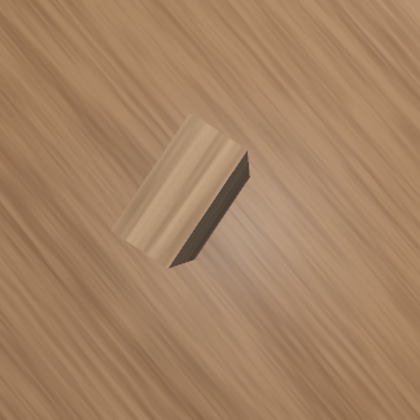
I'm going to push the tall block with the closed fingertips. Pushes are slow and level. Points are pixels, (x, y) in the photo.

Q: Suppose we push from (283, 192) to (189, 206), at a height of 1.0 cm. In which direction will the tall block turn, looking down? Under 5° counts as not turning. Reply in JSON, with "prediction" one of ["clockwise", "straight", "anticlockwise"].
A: {"prediction": "anticlockwise"}
